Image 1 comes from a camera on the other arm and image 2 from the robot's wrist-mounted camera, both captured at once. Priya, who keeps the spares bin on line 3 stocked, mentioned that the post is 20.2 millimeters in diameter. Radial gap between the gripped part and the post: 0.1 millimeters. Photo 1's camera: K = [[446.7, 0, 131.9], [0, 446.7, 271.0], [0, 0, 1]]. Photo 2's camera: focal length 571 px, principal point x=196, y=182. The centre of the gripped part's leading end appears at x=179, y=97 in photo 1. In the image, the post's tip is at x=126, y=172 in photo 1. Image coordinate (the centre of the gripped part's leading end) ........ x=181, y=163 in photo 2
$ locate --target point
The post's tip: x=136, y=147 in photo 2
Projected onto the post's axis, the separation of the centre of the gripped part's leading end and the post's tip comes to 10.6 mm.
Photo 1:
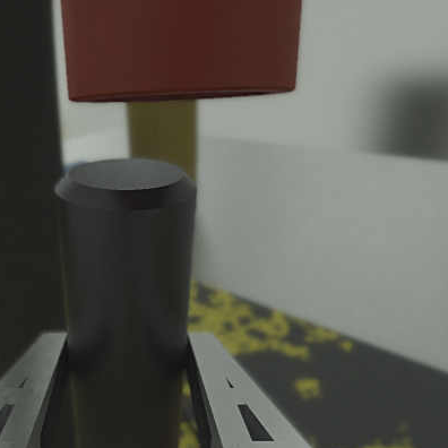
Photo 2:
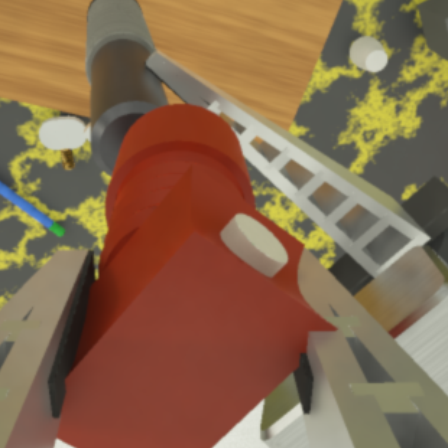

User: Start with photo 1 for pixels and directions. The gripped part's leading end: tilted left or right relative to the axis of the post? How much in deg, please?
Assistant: right, 3°
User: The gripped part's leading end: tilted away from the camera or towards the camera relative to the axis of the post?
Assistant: towards
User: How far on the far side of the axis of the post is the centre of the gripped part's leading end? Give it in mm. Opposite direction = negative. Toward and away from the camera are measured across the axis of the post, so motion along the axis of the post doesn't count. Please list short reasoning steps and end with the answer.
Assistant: Photo 1: leading end at x=179, y=97, post at x=126, y=172
Photo 2: leading end at x=181, y=163, post at x=136, y=147
Let g be the gap along the axis, d the offset away from photo 1's camera, and s the offset to the right in photo 1
s ≈ 6.6 mm
In photo 1 it looks 8.5 mm out along the axis: 0.96 g + 0.27 d - 0.01 s = 8.5
In photo 2 it looks 4.8 mm out along the axis: 0.41 g - 0.72 d - 0.56 s = 4.8
Solving: g = 10.6 mm, d = -5.8 mm
Final answer: -5.8
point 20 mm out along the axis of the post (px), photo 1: x=125, y=7
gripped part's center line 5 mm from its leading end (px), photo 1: x=178, y=50
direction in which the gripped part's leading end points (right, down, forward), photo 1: [0.04, 0.94, 0.33]
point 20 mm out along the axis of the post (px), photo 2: x=142, y=188
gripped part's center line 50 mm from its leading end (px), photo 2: x=178, y=303
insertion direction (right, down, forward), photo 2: [-0.16, -0.46, 0.87]
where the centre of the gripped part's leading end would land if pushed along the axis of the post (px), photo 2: x=175, y=143
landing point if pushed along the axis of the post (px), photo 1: x=175, y=185
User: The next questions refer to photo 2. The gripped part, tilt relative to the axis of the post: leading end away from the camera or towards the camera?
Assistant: away
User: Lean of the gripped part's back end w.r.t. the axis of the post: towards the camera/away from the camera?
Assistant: towards
